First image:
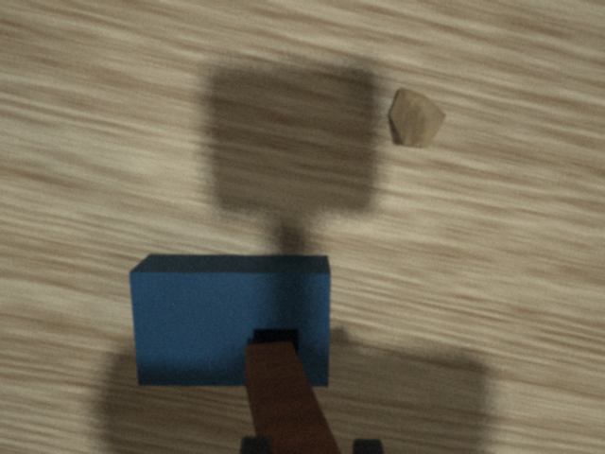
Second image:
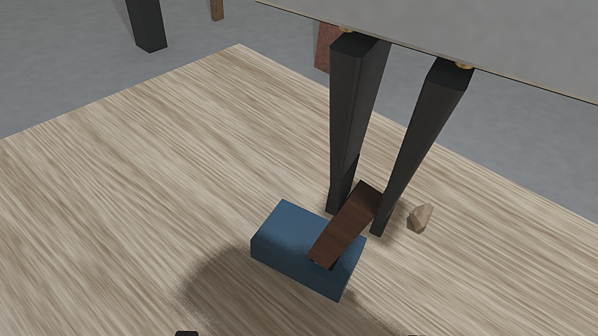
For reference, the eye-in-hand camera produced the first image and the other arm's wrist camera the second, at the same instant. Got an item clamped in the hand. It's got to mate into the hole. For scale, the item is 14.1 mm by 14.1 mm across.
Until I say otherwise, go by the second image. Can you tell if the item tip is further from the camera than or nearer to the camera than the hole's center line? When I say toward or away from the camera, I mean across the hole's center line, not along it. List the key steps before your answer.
The second image: leading end at (322, 253), hole at (325, 256)
The first image: leading end at (268, 363), hole at (275, 349)
Let g be the gap along the axis, d the offset away from the second image's camera, and s the offset to the right in the second image
s ≈ -2.6 mm
In the second image it looks 1.1 mm out along the axis: 0.54 g + 0.84 d + 0.01 s = 1.1
In the first image it looks 4.6 mm out along the axis: 0.48 g - 0.82 d - 0.3 s = 4.6
Solving: g = 4.9 mm, d = -1.8 mm
Final answer: Nearer
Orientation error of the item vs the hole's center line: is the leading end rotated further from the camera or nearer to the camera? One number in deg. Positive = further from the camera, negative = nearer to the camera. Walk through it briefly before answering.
Leading end at (322, 253)
50 mm back along its center line: (357, 210)
If it were straight, that would be at (335, 198)
The difference has a component of 4.2 px nearer to the camera
At about 1.54 px/mm, that's 4.2 / 1.54 = 2.7 mm
Its rear end leans asin(2.7 / 50) = 3° that way, so its leading end points further from the camera
Final answer: 3
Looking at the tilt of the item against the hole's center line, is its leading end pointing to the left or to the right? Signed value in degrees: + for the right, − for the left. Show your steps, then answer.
Leading end at (322, 253)
50 mm back along its center line: (357, 210)
If it were straight, that would be at (335, 198)
The difference has a component of 24.2 px to the right
At about 2.08 px/mm, that's 24.2 / 2.08 = 11.6 mm
Its rear end leans asin(11.6 / 50) = 13° that way, so its leading end points to the left
Final answer: -13
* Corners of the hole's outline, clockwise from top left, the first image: (252, 328), (298, 328), (298, 370), (253, 369)
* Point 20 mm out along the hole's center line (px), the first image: (271, 385)
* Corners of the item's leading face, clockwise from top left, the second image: (317, 238), (337, 251), (326, 269), (306, 255)
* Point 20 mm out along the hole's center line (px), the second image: (330, 237)
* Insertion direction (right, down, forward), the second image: [-0.08, 0.71, 0.70]
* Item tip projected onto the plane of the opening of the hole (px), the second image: (321, 257)
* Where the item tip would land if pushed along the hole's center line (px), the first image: (269, 356)
